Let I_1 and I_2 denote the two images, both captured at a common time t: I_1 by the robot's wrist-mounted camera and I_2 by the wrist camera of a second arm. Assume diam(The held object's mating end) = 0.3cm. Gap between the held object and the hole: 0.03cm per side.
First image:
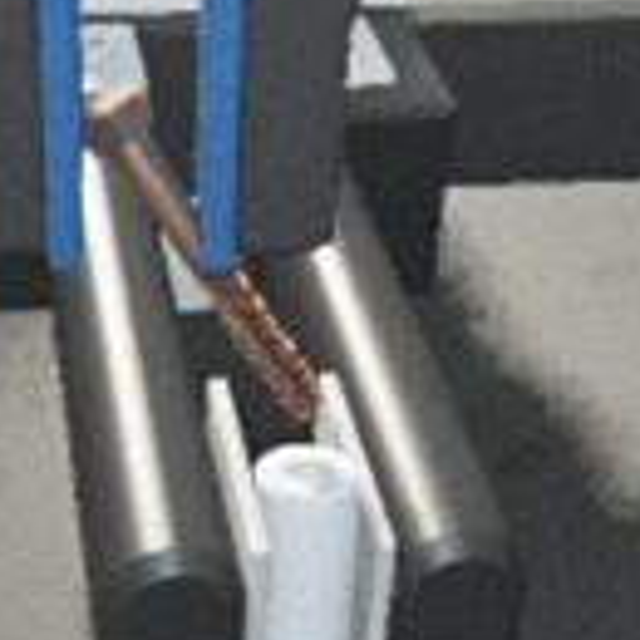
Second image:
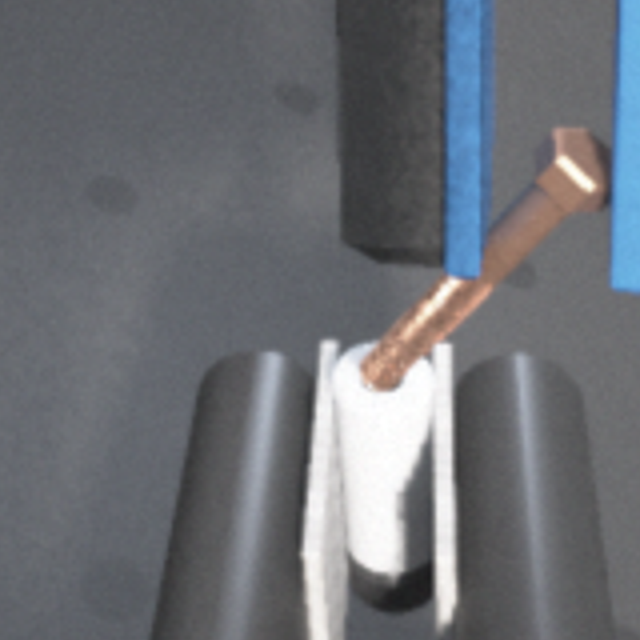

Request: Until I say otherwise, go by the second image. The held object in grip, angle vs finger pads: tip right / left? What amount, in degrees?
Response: 33° left
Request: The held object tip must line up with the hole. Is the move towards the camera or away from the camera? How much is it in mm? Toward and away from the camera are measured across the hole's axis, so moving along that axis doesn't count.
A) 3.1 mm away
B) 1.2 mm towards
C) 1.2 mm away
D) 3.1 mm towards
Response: A
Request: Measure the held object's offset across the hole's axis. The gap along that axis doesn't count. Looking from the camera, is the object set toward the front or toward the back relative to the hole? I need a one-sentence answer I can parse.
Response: It is set toward the front.
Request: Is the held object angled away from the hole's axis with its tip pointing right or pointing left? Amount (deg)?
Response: 32° left
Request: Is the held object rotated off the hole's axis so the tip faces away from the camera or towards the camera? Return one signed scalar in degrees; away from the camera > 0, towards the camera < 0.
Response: +10
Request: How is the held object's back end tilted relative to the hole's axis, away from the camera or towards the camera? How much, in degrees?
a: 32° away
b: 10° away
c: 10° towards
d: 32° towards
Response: c
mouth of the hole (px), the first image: (309, 469)
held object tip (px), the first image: (306, 407)
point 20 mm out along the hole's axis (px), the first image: (322, 201)
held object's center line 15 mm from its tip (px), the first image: (192, 238)
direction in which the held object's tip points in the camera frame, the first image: [0.55, 0.76, 0.34]
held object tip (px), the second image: (375, 375)
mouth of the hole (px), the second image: (382, 375)
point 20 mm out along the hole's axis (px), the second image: (368, 163)
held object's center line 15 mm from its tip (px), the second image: (491, 258)
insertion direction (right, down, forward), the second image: [0.11, 0.85, 0.51]
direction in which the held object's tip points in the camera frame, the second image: [-0.43, 0.67, 0.60]
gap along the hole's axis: 3.3 mm
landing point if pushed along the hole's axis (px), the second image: (377, 408)
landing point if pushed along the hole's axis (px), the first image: (304, 448)
